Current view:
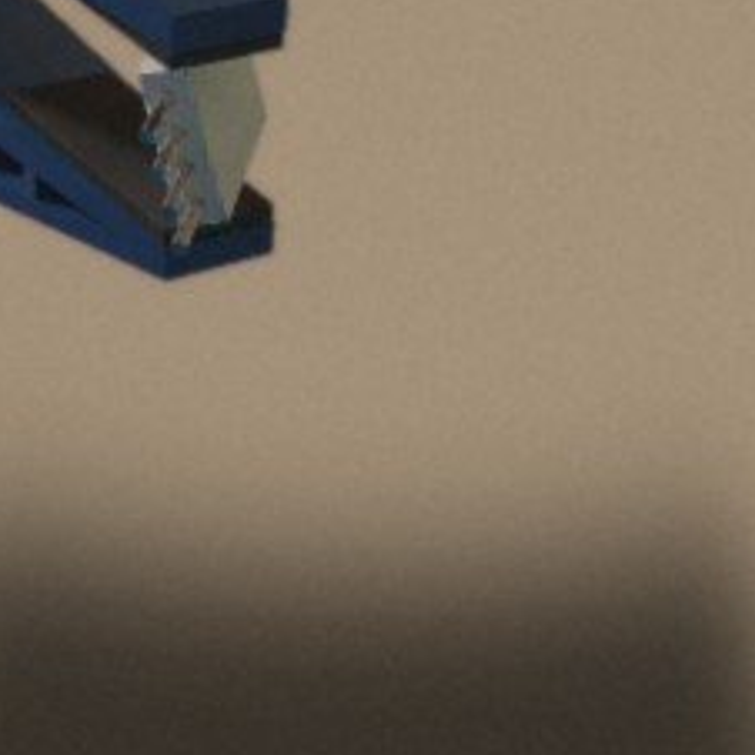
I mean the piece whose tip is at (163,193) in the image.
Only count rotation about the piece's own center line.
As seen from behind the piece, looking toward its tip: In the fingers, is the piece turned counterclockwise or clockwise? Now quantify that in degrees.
clockwise, 16°
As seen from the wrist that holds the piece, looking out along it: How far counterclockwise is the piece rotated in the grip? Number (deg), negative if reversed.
-16
